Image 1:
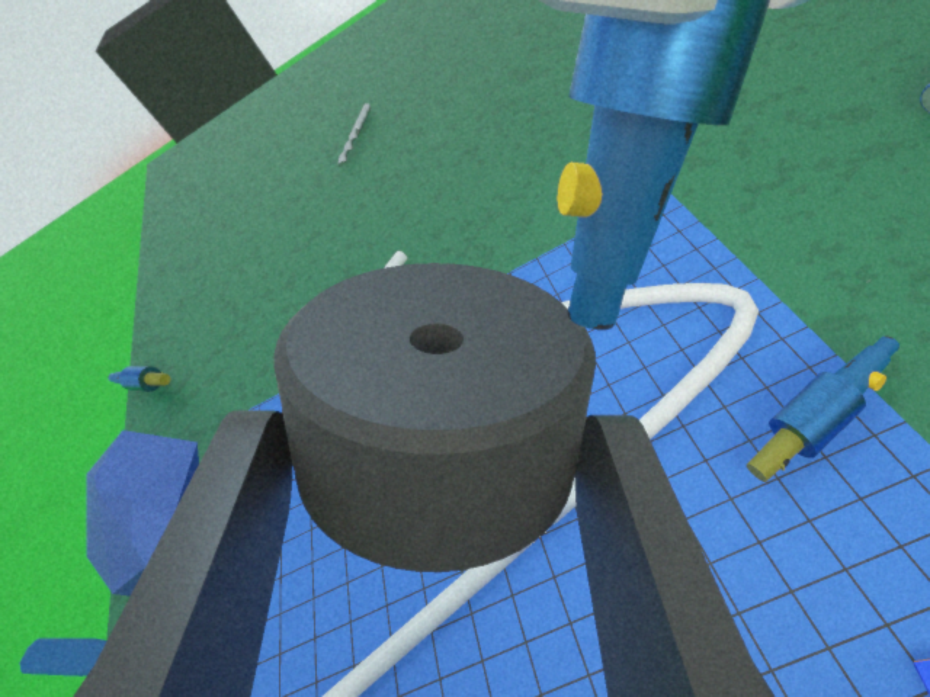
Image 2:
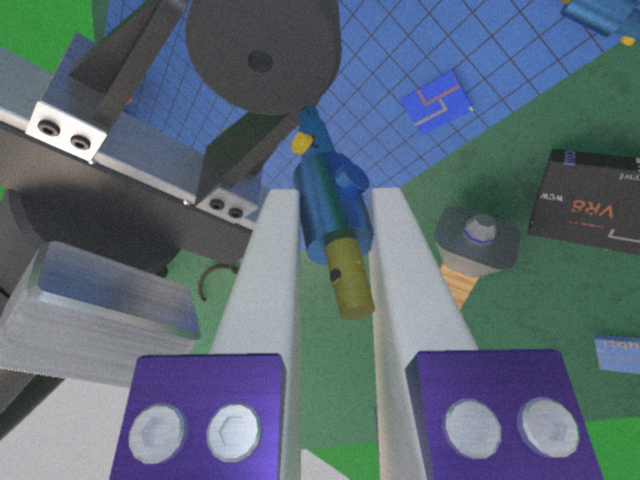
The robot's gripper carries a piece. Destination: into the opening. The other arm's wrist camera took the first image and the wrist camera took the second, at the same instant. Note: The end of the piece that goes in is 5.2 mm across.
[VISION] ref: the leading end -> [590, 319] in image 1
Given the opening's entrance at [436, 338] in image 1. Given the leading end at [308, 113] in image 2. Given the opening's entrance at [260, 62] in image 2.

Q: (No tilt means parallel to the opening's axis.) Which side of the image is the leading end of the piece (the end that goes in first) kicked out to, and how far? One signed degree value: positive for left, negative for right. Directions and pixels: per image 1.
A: 6°

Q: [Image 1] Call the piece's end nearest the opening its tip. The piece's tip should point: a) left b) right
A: b

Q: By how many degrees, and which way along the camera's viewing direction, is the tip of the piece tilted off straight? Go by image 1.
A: 8° toward the camera

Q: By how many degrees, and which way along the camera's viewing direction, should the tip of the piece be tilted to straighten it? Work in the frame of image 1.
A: 8° away from the camera

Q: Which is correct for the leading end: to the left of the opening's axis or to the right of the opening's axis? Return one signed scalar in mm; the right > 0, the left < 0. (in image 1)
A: 16.4

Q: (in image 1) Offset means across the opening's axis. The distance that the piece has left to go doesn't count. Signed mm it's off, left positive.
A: -16.4 mm
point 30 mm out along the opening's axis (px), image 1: [437, 32]
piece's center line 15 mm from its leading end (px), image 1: [629, 177]
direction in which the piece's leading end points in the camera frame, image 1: [-0.14, 0.88, 0.46]
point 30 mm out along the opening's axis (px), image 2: [249, 156]
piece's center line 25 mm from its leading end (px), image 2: [326, 188]
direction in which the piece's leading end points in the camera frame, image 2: [-0.18, -0.83, 0.52]
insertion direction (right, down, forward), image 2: [-0.01, -0.85, 0.52]
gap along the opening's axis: 3.5 mm
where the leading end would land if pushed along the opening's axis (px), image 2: [308, 104]
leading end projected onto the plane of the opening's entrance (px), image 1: [586, 346]
